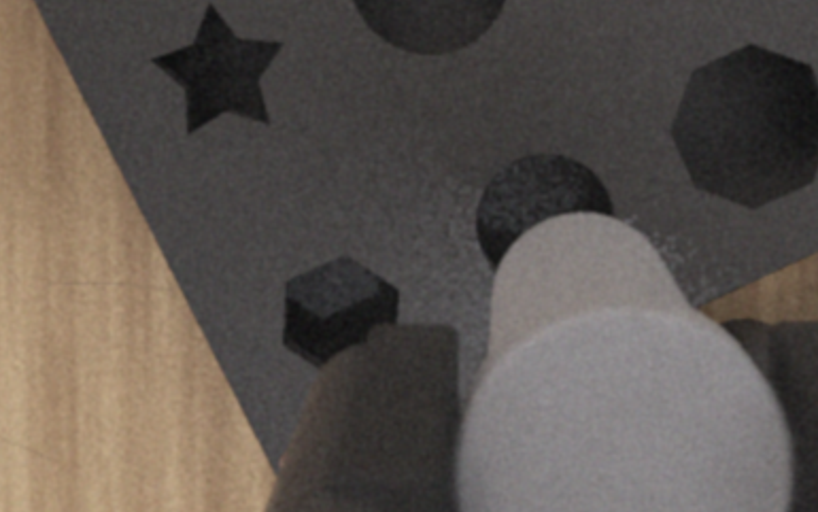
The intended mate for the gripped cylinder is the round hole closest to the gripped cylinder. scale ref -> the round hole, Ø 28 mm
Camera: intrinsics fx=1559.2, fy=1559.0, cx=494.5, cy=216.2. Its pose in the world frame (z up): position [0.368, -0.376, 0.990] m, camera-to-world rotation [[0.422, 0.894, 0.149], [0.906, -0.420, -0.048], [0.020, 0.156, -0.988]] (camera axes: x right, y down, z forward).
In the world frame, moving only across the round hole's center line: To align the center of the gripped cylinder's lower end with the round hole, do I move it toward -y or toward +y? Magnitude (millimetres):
2 mm -y
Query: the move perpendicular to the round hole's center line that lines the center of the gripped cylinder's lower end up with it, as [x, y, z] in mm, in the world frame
[1.7, -1.7, 0.0]
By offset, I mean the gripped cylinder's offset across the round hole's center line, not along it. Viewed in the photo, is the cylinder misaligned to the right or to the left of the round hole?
Right
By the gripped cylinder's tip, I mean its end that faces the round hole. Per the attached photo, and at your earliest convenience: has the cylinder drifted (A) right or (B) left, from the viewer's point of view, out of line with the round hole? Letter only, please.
A
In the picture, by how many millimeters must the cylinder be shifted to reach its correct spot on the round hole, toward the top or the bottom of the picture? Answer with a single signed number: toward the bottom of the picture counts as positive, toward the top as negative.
+2 mm
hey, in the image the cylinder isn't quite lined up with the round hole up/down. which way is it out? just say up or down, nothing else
up
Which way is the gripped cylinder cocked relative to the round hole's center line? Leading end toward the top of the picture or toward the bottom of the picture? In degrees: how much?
1° down
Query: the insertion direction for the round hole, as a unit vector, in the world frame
[0.00, 0.00, -1.00]
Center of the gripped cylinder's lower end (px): (581, 301)
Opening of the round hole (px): (545, 223)
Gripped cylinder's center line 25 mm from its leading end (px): (590, 337)
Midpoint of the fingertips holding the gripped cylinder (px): (612, 441)
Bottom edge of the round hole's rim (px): (545, 291)
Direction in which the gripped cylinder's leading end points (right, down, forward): [0.01, -0.13, 0.99]
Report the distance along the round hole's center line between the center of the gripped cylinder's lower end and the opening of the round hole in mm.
Can't tell exactly when looking along the axis: roughly 66 to 98 mm. A side view would settle it.
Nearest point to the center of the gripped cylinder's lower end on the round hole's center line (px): (575, 317)
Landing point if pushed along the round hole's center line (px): (549, 211)
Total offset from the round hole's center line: 2 mm
